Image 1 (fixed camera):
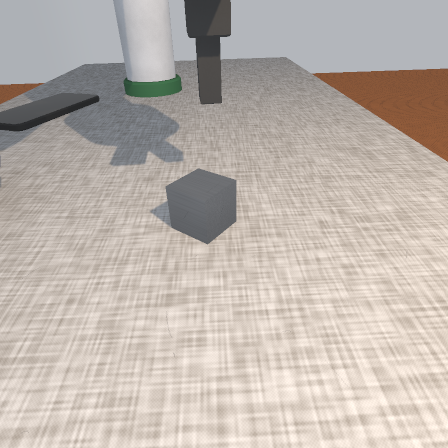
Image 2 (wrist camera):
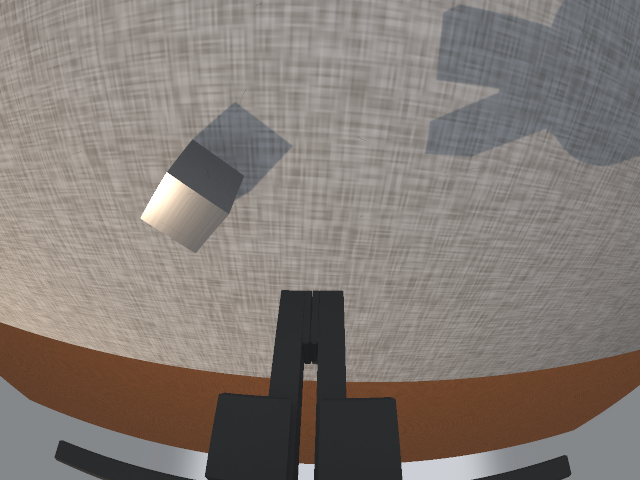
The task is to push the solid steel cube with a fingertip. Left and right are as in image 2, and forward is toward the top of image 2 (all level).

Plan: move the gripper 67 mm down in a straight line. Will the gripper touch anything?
Yes
